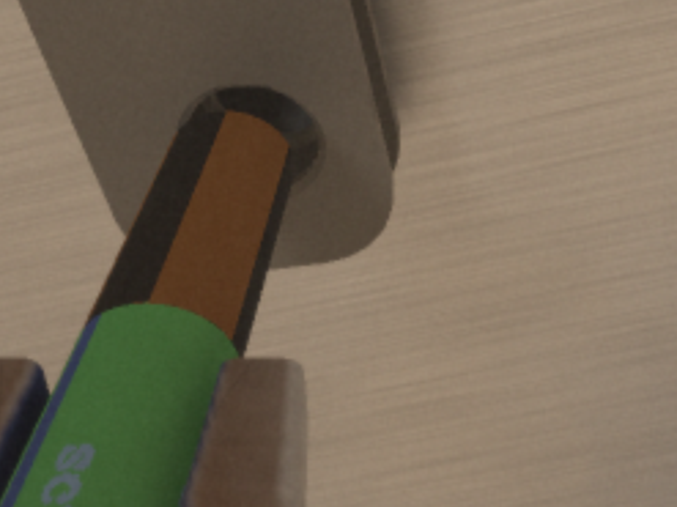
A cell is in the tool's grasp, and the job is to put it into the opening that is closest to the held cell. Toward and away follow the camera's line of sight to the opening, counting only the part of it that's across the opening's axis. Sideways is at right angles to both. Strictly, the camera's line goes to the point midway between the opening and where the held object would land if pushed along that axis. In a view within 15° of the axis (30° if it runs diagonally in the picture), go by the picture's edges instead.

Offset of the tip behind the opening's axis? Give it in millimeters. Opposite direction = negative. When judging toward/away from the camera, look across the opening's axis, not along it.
-3.3
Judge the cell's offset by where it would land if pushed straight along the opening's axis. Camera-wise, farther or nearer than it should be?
Nearer
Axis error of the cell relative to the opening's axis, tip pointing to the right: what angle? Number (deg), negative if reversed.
0.0
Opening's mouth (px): (251, 145)
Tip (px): (233, 160)
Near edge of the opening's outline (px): (270, 94)
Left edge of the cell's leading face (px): (171, 141)
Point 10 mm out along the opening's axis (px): (237, 184)
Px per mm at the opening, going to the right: 6.5
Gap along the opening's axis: 9.0 mm
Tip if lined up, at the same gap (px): (239, 180)
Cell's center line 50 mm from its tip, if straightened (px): (125, 451)
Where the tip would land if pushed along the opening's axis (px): (246, 126)
